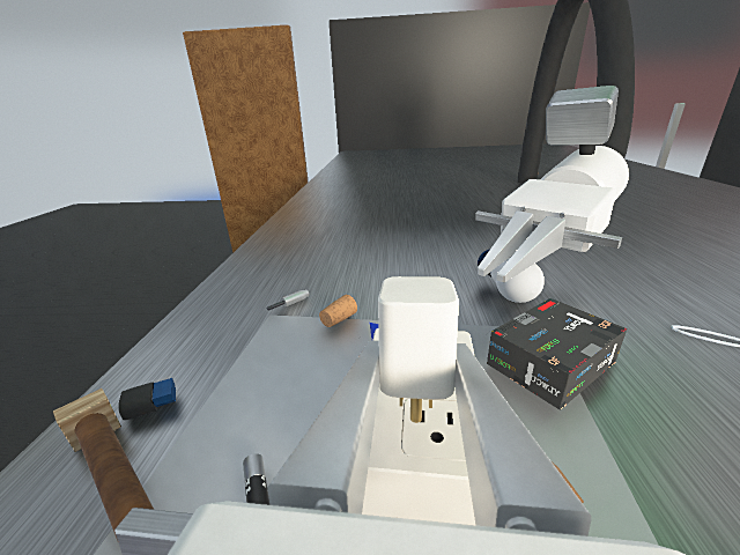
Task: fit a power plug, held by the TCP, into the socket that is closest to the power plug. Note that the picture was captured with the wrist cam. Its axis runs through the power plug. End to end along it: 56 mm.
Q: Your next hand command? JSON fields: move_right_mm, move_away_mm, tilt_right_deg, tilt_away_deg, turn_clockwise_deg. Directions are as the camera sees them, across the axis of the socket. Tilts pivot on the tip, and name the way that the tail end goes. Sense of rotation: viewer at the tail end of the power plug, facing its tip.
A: {"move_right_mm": 9.3, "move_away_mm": 3.7, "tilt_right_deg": 1, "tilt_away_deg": -9, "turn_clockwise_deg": 1}
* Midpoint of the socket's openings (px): (436, 426)
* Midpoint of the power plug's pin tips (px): (415, 410)
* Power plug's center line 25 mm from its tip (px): (416, 359)
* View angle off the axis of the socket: 41°
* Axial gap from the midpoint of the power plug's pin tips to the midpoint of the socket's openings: 12 mm
